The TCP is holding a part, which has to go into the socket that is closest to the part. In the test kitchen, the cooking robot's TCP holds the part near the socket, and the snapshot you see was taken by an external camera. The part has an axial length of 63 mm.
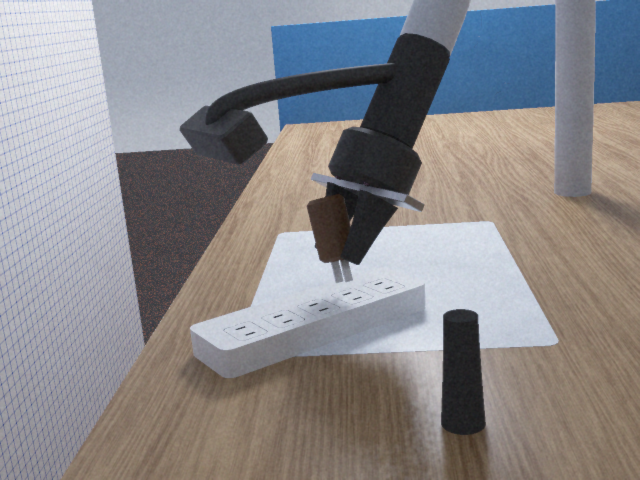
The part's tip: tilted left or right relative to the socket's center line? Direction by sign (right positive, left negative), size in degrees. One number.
10
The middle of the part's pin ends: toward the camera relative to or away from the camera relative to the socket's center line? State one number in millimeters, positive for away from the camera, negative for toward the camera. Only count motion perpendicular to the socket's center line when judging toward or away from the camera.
3.7
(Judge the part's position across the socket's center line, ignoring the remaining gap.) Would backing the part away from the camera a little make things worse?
Yes
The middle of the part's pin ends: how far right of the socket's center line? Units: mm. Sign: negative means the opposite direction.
-5.0
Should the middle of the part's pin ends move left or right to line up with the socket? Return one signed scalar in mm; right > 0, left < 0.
5.0
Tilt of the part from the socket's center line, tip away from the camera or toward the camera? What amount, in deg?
Toward, 15°
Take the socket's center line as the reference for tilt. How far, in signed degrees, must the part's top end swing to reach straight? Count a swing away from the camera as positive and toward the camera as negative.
-15°
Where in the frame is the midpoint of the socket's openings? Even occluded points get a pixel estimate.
(352, 296)
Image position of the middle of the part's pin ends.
(344, 281)
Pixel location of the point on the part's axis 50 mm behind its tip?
(328, 215)
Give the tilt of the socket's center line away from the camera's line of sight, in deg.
69°
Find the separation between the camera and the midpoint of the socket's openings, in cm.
57.1 cm
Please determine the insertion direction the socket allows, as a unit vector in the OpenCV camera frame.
[0.08, 0.95, 0.29]
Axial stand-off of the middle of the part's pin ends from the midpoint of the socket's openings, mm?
10.0 mm
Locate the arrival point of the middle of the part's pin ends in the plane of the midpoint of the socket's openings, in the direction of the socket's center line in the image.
(345, 294)
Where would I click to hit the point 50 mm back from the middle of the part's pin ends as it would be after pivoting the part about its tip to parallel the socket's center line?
(339, 216)
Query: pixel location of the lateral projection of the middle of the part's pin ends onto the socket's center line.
(351, 283)
